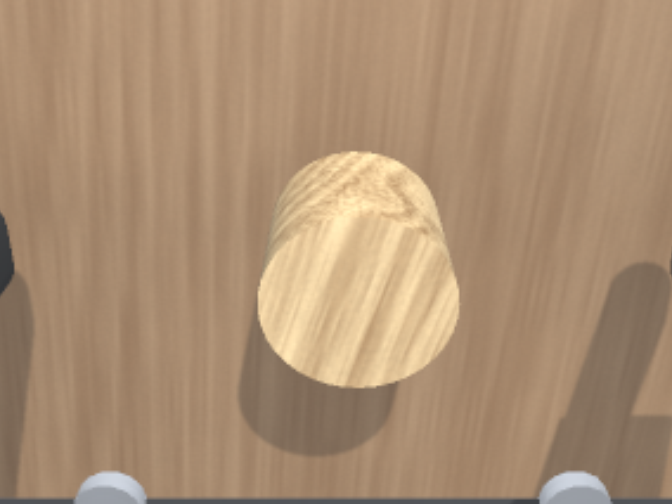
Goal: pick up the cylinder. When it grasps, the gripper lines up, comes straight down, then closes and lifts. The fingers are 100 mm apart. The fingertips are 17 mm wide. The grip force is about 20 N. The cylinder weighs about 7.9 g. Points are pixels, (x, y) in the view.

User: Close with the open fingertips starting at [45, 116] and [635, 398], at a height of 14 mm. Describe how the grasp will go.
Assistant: It's held firmly, and lifts cleanly.
